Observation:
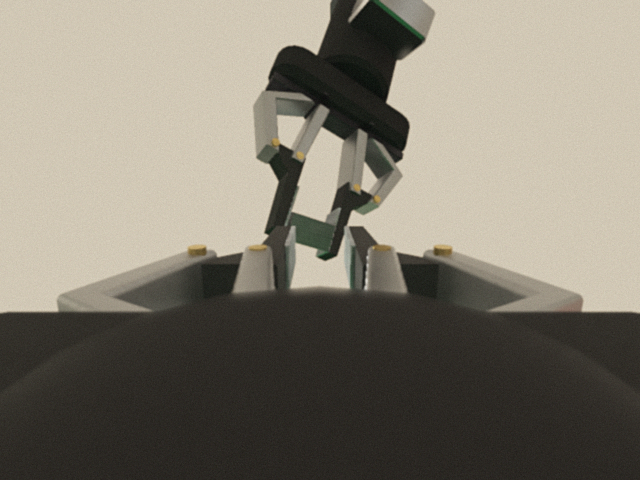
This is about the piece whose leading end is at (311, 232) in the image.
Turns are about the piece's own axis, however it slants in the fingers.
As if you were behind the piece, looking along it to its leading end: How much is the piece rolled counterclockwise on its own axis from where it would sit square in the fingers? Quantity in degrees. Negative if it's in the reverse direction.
-8

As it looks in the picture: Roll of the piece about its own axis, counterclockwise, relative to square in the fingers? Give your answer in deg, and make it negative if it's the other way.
8

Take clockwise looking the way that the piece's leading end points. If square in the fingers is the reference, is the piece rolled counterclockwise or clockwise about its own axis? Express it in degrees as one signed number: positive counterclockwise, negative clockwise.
-8
